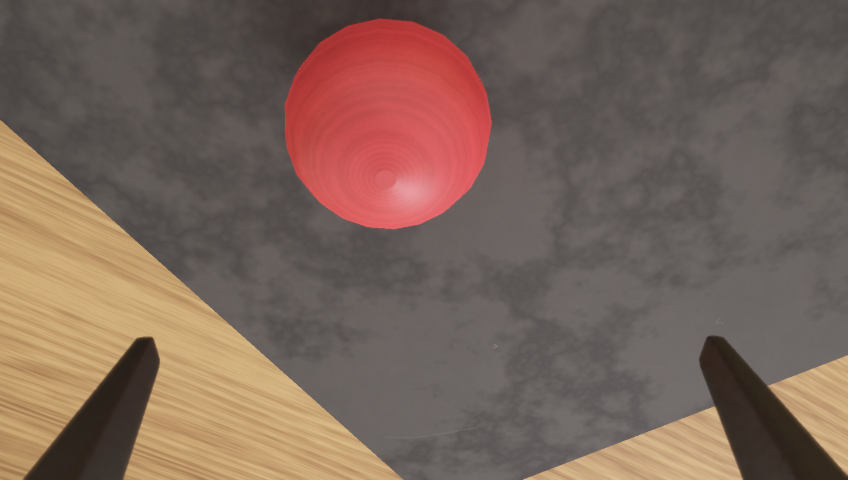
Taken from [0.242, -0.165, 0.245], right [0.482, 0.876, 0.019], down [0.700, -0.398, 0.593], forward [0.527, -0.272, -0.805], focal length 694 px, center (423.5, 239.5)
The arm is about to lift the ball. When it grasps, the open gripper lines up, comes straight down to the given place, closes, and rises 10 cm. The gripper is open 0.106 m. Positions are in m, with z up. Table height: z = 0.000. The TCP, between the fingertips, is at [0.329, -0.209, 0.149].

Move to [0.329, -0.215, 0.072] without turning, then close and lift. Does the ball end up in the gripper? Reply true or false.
false

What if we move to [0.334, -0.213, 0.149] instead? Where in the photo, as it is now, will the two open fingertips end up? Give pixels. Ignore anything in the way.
[156, 373] and [690, 371]

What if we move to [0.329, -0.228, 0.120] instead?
[131, 289] and [584, 289]
